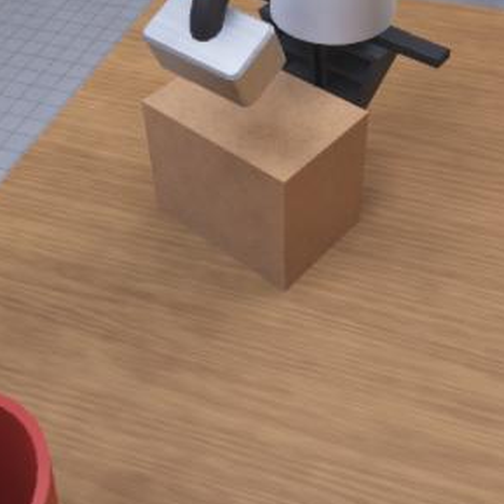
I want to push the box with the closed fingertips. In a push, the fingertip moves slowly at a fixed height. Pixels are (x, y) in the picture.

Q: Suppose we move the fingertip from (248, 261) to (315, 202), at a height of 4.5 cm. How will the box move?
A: It slides, and turns counterclockwise by about 25° (seen from above).
